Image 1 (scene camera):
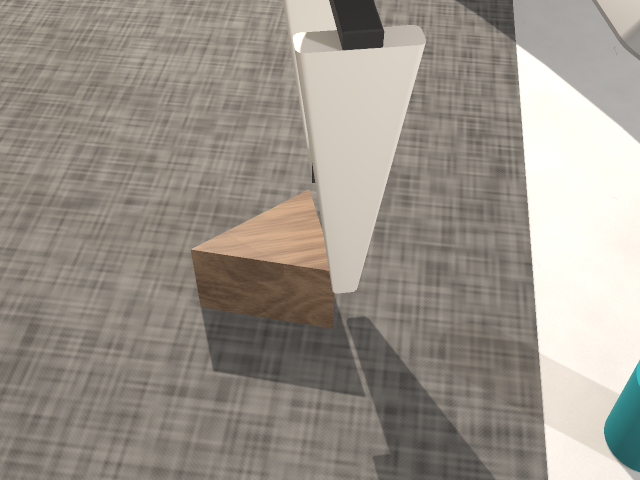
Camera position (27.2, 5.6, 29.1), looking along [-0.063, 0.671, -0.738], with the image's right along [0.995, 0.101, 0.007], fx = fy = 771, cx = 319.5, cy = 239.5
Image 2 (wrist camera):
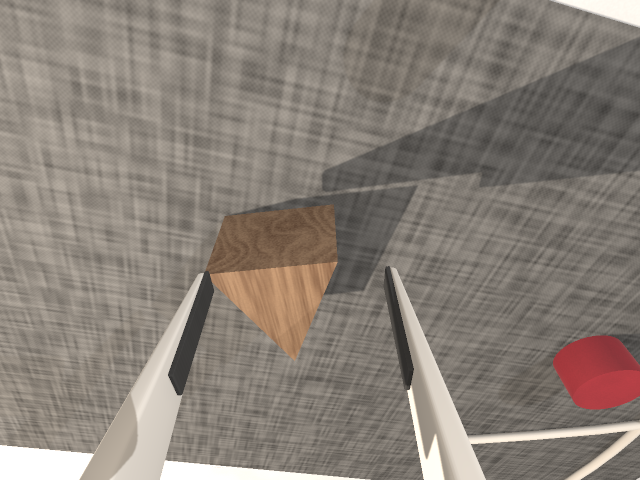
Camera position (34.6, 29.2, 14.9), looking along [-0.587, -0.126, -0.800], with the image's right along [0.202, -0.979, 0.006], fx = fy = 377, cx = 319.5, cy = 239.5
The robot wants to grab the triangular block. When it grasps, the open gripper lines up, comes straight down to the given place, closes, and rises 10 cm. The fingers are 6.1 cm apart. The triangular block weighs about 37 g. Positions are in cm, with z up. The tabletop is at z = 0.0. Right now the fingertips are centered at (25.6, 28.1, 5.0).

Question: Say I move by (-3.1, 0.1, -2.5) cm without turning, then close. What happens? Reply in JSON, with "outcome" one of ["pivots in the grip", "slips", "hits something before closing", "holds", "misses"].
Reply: {"outcome": "holds"}

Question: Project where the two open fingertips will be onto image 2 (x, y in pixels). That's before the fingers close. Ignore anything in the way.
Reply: (218, 292) and (352, 288)

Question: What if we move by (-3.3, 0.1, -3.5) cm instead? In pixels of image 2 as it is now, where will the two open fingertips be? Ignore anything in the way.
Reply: (224, 279) and (351, 276)

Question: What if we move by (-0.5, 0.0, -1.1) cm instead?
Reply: (217, 270) and (376, 266)

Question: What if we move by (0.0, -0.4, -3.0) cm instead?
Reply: (237, 233) and (383, 229)

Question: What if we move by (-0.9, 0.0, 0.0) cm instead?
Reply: (211, 297) and (377, 293)

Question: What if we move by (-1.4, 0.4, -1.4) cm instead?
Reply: (209, 281) and (360, 277)
